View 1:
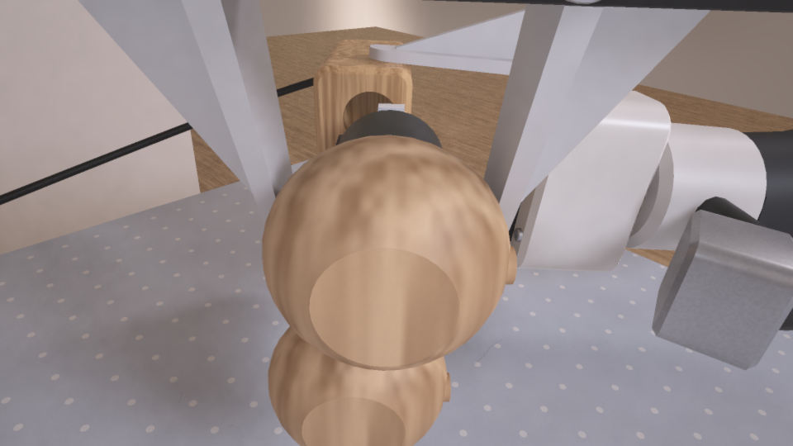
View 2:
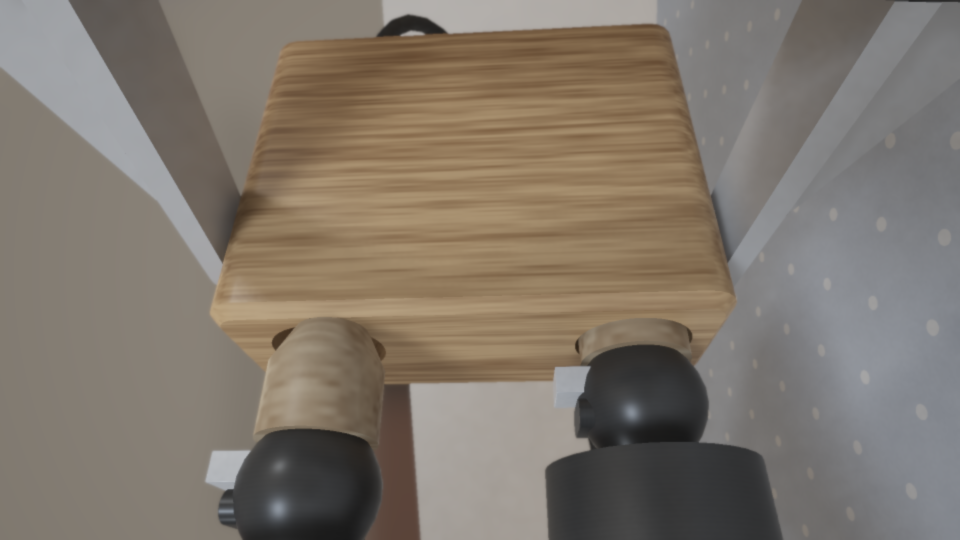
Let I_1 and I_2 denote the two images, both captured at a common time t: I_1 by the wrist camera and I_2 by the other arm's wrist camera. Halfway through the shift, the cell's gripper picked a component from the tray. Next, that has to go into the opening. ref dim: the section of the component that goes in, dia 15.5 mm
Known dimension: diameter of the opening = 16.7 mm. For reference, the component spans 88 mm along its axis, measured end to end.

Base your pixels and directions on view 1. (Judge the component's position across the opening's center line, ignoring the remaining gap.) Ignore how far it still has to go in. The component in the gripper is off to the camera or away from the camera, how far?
Away from the camera, 2 mm.
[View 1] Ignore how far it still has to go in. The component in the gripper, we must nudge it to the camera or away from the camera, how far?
To the camera, 2 mm.
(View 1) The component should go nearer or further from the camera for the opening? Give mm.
Nearer, 2 mm.
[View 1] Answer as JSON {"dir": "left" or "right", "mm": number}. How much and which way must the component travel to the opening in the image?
{"dir": "left", "mm": 6}
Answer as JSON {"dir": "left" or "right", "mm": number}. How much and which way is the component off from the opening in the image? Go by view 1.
{"dir": "right", "mm": 6}
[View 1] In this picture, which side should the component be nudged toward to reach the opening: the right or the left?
It should be nudged toward the left.
